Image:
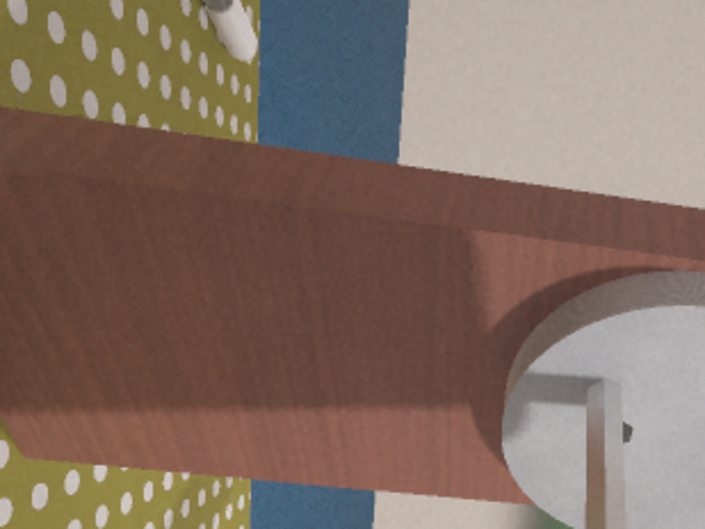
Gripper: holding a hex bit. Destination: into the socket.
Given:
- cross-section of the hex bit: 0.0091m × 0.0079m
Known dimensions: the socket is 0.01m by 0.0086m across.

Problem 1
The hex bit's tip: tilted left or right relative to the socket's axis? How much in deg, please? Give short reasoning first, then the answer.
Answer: Tip at (604, 393)
30 mm back along its center line: (605, 490)
If it were straight, that would be at (605, 490)
The difference has a component of 0.0 px right
At about 4.84 px/mm, that's 0.0 / 4.84 = 0.0 mm
Its tail end leans asin(0.0 / 30) = 0° that way
Answer: 0°

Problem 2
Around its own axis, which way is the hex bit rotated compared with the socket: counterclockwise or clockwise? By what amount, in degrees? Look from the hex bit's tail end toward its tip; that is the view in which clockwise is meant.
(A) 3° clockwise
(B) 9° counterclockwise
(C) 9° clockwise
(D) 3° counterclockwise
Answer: B

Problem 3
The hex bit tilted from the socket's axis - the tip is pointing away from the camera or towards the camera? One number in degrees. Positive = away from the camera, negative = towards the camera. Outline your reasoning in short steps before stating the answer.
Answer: If it were straight, the hex bit would be seen about 42° from end-on
It's seen about 42° from end-on
Its tail end leans 42 - 42 = 0°
Answer: 0

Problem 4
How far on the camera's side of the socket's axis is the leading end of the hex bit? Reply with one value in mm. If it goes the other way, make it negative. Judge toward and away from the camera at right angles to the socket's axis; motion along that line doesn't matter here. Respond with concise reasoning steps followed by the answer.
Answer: Tip at (604, 393), socket at (614, 432)
Gap along the axis ≈ 0.2 mm
Pushed straight in, it lands at (604, 392)
Its miss has a component of 40.1 px towards the camera
Scale that way ≈ 3.03 px/mm
Offset = 40.1 / 3.03 = 13.2 mm
Answer: 13.2

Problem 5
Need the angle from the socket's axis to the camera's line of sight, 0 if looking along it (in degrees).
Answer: 45
